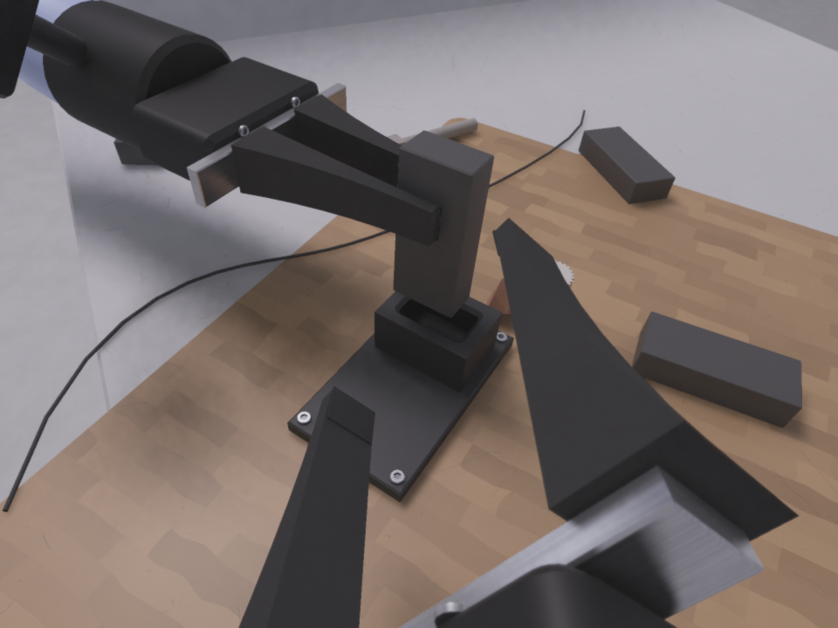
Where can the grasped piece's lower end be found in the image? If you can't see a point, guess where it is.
(431, 293)

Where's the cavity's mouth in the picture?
(439, 312)

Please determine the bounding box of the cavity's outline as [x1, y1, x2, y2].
[397, 285, 480, 340]

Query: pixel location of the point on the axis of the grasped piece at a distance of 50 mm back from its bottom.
(440, 205)

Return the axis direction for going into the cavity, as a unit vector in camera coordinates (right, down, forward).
[-0.05, 0.69, 0.73]

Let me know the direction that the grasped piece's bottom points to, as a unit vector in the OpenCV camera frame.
[-0.06, 0.70, 0.71]

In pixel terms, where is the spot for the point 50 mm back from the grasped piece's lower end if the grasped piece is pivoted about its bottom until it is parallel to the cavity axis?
(439, 206)

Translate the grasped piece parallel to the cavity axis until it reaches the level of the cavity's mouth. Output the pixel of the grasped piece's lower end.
(429, 307)

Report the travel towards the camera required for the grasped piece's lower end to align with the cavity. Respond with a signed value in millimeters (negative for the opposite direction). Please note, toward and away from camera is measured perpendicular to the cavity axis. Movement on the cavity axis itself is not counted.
2.4

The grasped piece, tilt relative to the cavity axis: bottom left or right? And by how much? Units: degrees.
0°

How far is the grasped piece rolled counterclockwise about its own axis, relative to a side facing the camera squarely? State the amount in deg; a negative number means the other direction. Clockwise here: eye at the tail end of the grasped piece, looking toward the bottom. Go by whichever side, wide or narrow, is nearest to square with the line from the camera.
-27

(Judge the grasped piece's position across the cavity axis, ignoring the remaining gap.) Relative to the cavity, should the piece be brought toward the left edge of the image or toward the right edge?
It should be brought toward the right edge.

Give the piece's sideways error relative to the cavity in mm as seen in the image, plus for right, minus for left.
-4.8 mm
